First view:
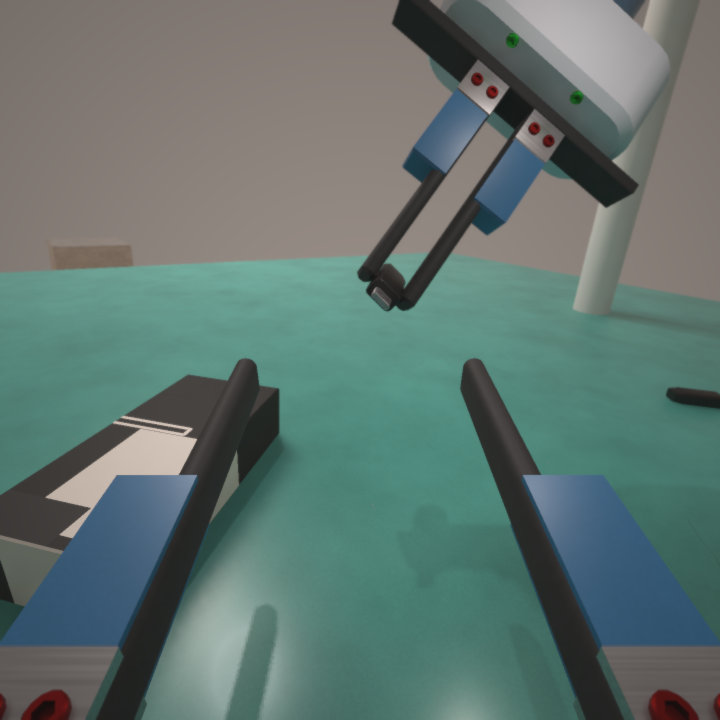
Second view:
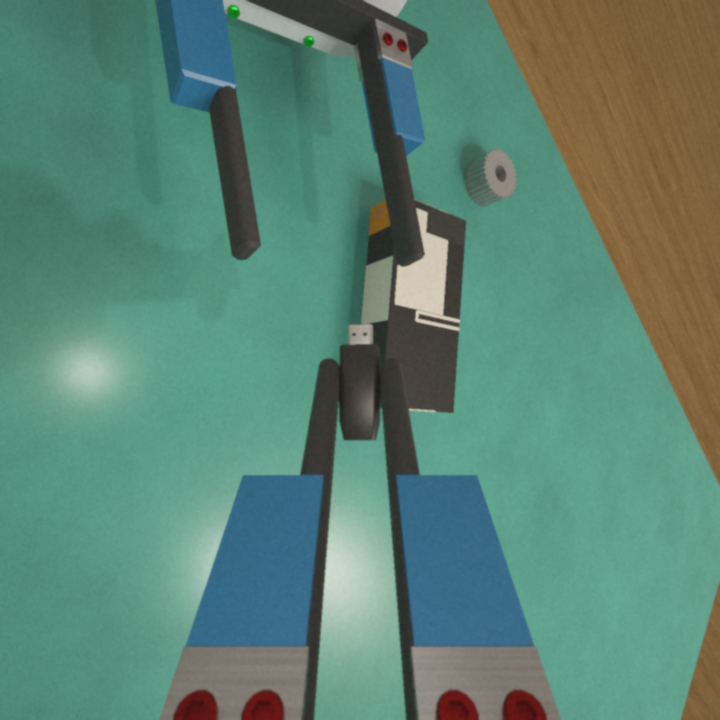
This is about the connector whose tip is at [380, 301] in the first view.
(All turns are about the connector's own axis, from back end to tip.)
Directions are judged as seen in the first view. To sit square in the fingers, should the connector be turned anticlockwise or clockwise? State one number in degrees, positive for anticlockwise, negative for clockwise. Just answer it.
+8
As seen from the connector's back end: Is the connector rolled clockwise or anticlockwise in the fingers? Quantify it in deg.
Anticlockwise, 8°
